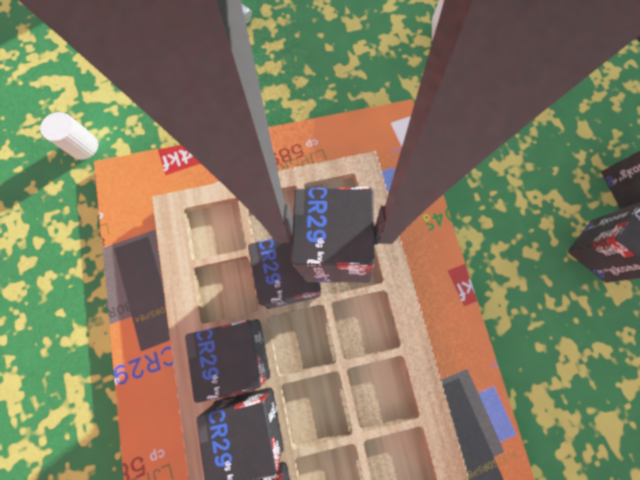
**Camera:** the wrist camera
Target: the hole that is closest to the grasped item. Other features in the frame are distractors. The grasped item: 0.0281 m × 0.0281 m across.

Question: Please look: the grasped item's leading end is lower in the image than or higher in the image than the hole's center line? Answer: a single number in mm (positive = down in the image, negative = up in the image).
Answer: 0.4

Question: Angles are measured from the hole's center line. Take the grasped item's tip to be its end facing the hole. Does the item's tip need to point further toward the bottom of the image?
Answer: No

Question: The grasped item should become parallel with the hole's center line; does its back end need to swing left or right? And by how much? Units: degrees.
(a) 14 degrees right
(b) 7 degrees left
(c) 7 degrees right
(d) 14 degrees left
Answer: c

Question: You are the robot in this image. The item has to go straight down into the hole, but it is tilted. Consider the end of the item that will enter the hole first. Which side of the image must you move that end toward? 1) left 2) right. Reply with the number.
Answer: 1

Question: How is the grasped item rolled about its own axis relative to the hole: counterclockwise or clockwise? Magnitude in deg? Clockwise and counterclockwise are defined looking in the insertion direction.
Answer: clockwise, 14 degrees

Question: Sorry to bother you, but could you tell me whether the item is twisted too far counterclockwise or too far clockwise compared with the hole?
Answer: Clockwise

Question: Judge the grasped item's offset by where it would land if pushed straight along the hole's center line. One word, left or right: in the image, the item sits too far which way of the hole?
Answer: left
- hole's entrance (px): (350, 261)
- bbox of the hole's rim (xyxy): [316, 228, 384, 295]
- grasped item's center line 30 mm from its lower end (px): (333, 229)
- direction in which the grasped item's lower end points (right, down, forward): [0.10, 0.28, 0.95]
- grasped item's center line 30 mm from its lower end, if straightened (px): (344, 234)
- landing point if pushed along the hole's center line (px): (334, 262)
